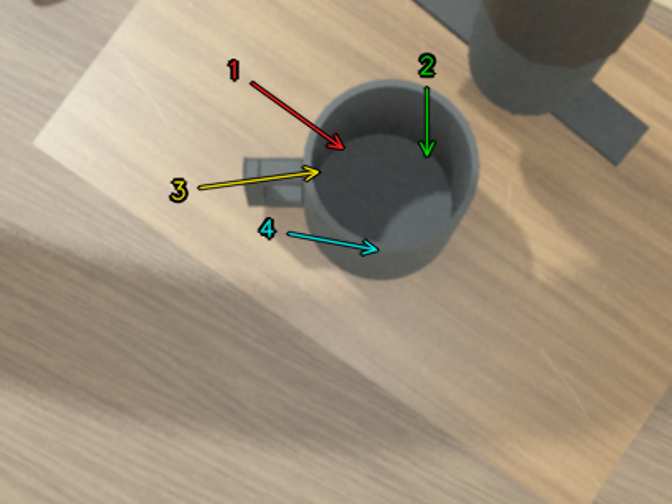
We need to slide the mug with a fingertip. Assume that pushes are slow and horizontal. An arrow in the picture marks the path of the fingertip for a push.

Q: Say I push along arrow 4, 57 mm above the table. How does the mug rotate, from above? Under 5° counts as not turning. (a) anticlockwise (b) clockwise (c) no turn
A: a
